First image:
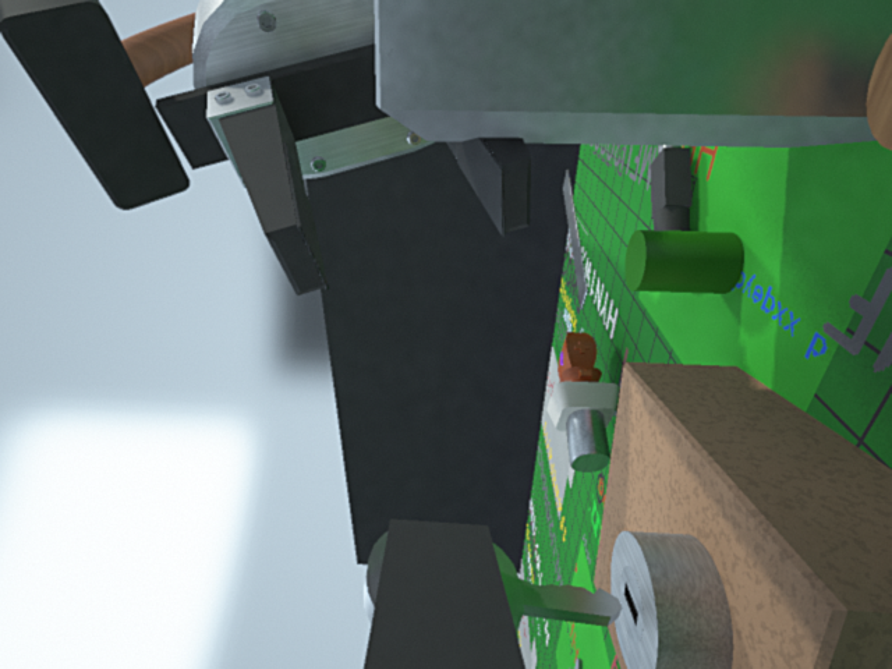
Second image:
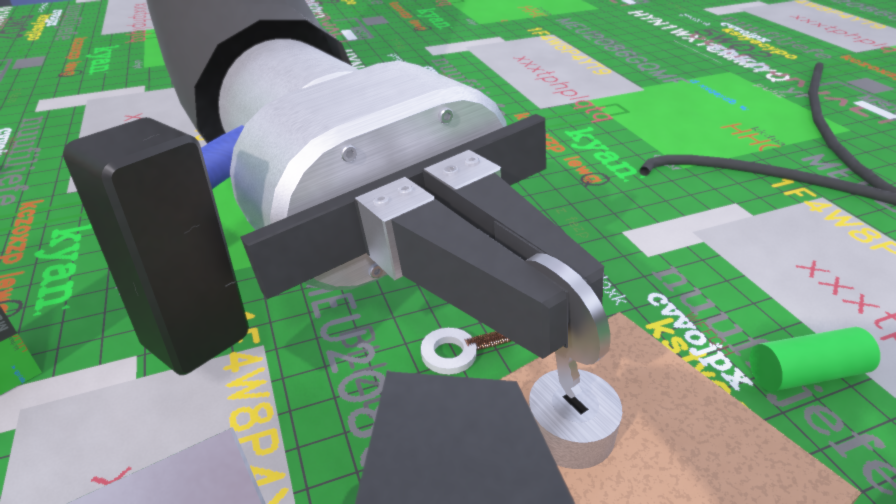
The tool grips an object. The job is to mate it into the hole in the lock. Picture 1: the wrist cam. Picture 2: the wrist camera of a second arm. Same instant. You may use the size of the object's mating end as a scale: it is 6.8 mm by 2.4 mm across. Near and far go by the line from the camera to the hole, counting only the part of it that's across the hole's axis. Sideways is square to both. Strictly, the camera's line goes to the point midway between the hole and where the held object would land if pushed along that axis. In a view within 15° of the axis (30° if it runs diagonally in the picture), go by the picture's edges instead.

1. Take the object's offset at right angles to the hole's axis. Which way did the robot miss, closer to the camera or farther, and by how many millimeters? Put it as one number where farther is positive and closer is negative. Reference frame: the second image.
+0.7 mm
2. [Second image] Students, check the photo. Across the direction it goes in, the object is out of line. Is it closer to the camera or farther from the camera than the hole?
Farther
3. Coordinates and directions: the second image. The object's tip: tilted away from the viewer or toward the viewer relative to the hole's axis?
away
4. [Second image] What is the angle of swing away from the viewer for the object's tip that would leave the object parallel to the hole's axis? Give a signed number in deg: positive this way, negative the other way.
-5.0
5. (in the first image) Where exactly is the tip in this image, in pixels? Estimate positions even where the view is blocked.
(618, 608)
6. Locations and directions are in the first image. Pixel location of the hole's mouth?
(631, 603)
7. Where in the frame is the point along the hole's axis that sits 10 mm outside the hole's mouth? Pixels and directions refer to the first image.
(577, 600)
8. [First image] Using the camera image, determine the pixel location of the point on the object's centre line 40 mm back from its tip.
(404, 578)
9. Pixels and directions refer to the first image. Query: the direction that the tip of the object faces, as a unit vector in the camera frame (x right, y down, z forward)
[0.98, 0.18, 0.09]
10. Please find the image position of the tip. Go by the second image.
(571, 393)
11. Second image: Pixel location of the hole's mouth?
(575, 403)
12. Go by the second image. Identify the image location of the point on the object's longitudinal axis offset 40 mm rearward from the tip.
(559, 287)
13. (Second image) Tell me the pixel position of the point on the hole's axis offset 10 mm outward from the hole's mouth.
(579, 379)
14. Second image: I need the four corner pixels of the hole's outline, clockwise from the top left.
(561, 396), (569, 391), (589, 409), (580, 415)
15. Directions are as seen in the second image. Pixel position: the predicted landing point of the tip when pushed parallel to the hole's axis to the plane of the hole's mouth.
(570, 400)
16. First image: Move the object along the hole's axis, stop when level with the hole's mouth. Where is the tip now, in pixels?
(633, 608)
